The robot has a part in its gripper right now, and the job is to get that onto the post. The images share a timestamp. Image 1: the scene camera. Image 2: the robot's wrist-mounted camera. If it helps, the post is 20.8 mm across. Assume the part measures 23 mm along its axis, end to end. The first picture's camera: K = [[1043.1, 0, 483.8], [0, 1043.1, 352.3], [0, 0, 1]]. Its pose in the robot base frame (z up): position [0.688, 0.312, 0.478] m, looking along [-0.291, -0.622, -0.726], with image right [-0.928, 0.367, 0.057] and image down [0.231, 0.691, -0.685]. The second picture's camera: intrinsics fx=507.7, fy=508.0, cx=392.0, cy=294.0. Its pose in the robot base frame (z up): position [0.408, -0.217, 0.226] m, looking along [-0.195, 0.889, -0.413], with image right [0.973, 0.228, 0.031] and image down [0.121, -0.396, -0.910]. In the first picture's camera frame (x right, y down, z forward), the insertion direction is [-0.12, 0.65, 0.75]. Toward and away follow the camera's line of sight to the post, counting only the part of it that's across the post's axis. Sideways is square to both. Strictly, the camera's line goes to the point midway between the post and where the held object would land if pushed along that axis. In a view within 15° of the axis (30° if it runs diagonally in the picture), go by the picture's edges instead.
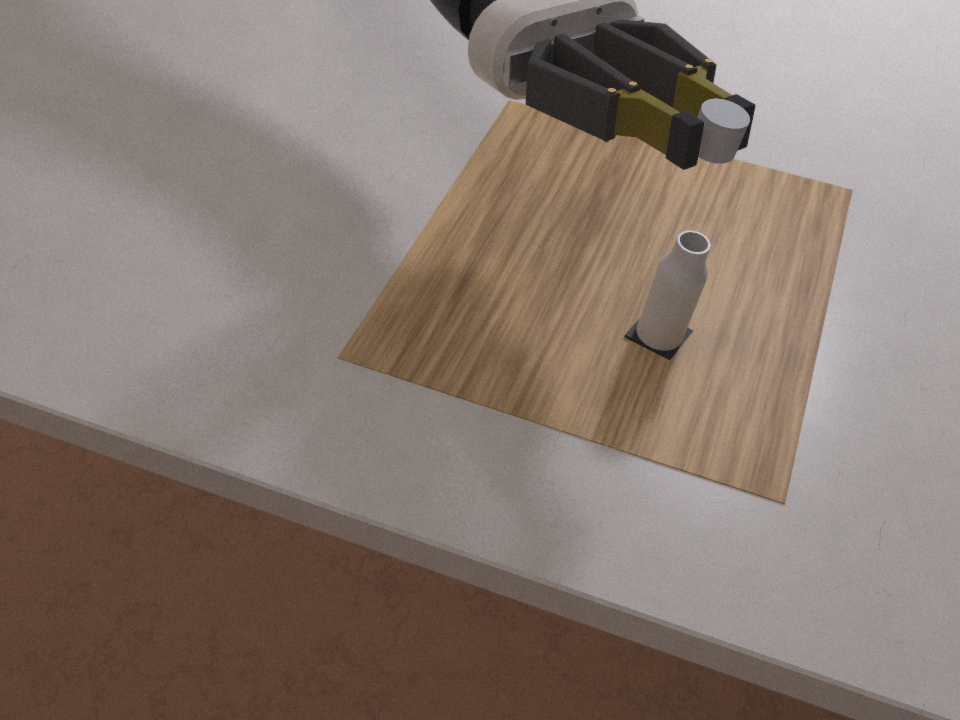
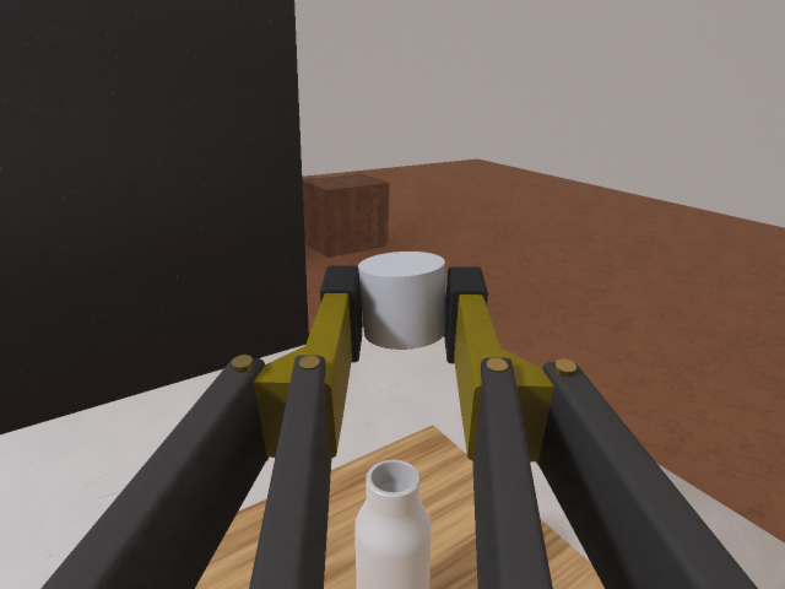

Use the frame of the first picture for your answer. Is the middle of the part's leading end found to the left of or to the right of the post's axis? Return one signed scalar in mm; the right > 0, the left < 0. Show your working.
Leading end at [711, 148], post at [693, 242]
Gap along the axis ≈ 64.6 mm
Pushed straight on, it lands at [679, 235]
Its miss has a component of 15.5 px to the left
Scale that way ≈ 1.71 px/mm
Offset = 15.5 / 1.71 = 9.1 mm
Final answer: -9.1
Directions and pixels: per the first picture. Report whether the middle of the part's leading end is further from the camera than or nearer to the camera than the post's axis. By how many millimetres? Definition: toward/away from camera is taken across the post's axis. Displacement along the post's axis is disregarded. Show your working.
The first picture: leading end at [711, 148], post at [693, 242]
The second picture: leading end at [405, 331], post at [393, 476]
Let g be the gap along the axis, d the offset away from the first picture's camera, and s the offset to the right in the first picture
s ≈ -9.1 mm
In the first picture it looks 50.6 mm out along the axis: 0.77 g + 0.64 d + 0.01 s = 50.6
In the second picture it looks 44.2 mm out along the axis: 0.77 g - 0.37 d + 0.52 s = 44.2
Solving: g = 64.4 mm, d = 1.7 mm
Final answer: 1.7 mm further
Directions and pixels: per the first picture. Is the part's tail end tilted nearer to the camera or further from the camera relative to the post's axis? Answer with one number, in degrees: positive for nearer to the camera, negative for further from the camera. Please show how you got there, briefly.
If it were straight, the part would be seen about 55° from end-on
It's seen about 58° from end-on
Its tail end leans 58 - 55 = 3° further from the camera, so its leading end points nearer to the camera
Final answer: -3
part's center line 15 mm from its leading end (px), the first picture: [720, 125]
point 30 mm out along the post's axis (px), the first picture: [708, 203]
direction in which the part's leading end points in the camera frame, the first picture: [-0.17, 0.67, 0.72]
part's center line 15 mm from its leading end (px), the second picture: [402, 287]
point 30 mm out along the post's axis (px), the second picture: [393, 409]
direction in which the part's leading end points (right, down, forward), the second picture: [0.06, 0.94, 0.34]
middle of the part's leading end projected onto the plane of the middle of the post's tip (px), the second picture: [403, 492]
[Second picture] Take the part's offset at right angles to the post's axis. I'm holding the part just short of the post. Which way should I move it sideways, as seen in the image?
Left.
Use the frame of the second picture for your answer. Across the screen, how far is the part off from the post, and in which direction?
3.8 mm to the right
